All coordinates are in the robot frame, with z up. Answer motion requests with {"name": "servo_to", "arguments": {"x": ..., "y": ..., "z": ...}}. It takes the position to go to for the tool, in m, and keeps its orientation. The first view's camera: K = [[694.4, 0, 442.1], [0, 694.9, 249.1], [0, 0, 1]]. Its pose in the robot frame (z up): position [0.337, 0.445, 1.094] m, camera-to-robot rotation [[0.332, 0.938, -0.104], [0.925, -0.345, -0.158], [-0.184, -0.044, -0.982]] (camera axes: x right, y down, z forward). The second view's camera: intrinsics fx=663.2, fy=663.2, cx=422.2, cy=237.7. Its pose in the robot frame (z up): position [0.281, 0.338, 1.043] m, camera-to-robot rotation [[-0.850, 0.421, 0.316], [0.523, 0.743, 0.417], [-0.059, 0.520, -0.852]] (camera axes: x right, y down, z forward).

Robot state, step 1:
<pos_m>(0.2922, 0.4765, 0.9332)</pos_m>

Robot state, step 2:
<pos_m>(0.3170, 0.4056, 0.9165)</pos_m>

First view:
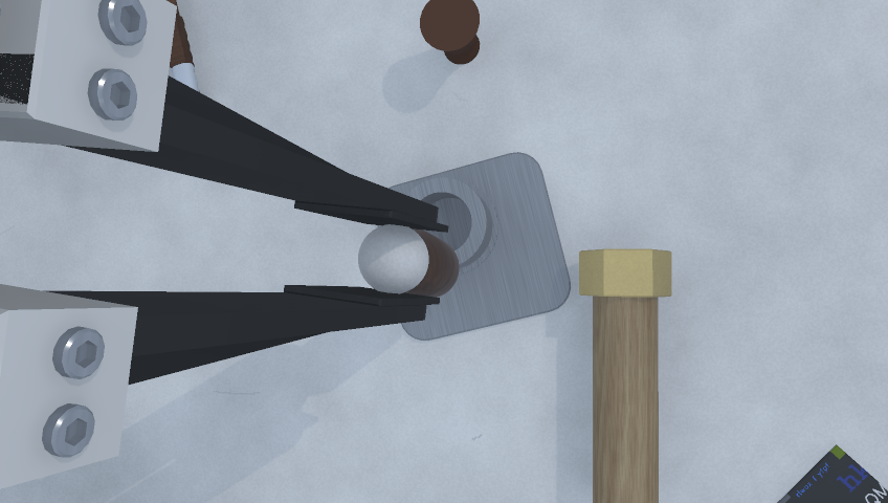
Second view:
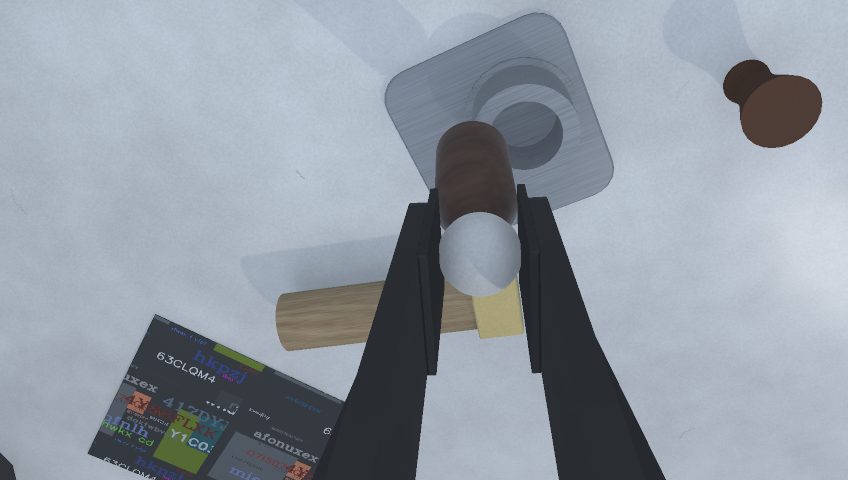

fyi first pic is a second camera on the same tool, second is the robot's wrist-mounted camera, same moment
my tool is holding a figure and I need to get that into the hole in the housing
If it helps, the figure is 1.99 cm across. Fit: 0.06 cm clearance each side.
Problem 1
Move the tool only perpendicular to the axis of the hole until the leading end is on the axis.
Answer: {"name": "servo_to", "arguments": {"x": 0.3032, "y": 0.4127, "z": 0.9165}}
